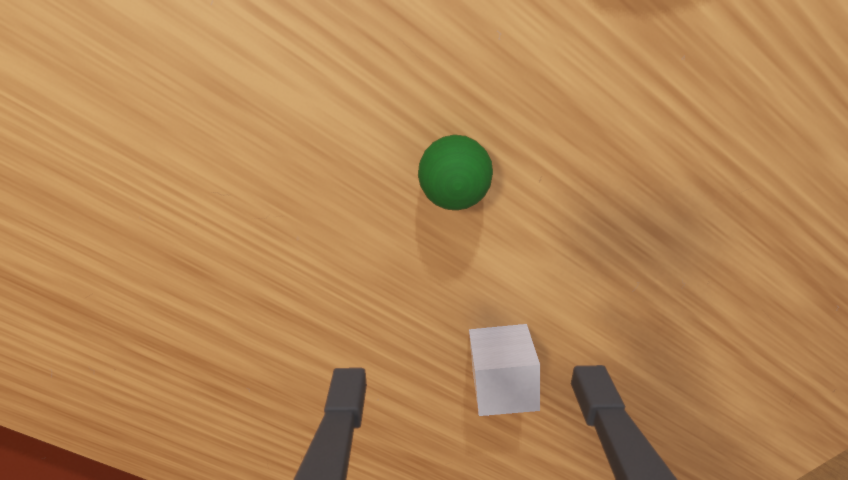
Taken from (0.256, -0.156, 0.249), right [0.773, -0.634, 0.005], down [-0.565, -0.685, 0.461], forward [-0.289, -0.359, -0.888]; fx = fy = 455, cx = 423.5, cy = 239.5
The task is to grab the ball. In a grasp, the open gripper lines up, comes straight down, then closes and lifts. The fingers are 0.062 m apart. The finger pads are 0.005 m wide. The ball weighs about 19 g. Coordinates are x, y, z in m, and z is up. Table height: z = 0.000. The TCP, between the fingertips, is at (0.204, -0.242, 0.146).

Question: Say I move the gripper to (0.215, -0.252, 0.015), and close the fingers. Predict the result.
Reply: A finger catches its edge, and pushes it aside.

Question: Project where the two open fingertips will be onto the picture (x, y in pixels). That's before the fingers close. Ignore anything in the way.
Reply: (417, 206) and (528, 205)
